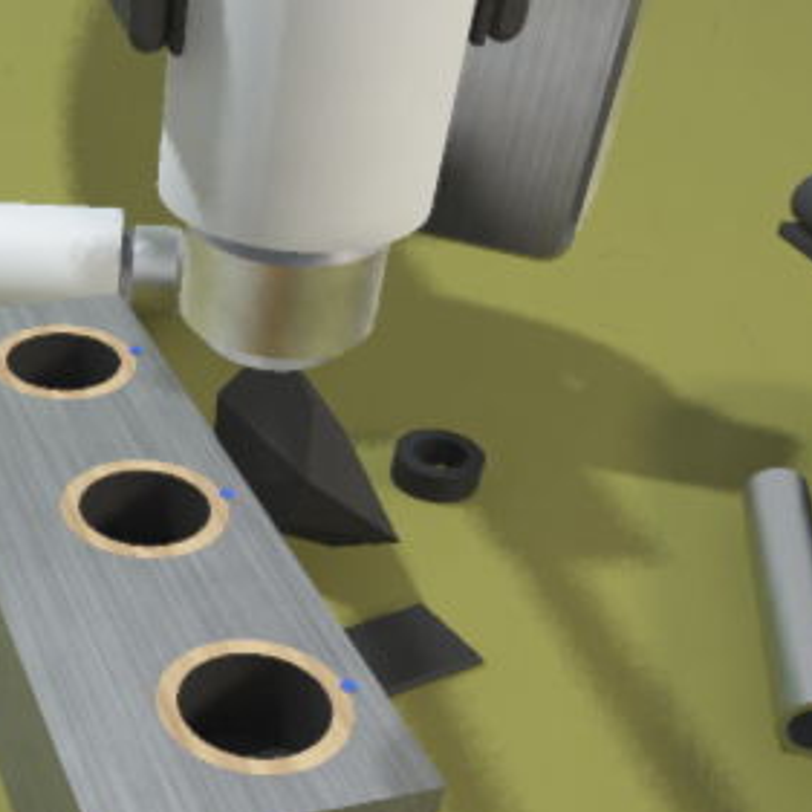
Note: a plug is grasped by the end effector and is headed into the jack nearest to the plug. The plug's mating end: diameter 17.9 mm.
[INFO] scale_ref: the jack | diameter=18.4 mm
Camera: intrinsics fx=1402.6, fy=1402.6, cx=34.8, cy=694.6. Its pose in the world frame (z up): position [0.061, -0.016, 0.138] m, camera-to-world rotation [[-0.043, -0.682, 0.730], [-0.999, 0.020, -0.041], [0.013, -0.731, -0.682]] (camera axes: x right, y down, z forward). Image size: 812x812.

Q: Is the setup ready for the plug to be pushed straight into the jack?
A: No. Move the plug 3.9 mm to the right and 1.3 mm away from the viewer. Then slide it straight in.

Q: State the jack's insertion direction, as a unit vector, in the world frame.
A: [0.00, 0.00, -1.00]

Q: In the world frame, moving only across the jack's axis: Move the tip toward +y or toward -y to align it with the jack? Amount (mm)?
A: -y, 4.1 mm

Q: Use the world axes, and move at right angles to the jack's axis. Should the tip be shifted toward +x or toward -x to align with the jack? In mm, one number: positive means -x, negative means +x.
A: -0.3

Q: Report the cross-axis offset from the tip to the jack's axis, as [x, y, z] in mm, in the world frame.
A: [0.3, -4.1, 0.0]
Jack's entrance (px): (254, 704)
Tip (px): (272, 336)
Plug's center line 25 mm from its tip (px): (312, 60)
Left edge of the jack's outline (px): (177, 692)
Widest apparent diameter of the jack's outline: 157 px
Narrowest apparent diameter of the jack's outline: 105 px
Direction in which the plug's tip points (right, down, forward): [-0.01, 0.73, 0.68]
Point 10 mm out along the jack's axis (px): (265, 639)

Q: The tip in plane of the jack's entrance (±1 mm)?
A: No
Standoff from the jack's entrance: 48.0 mm
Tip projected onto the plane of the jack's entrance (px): (220, 706)
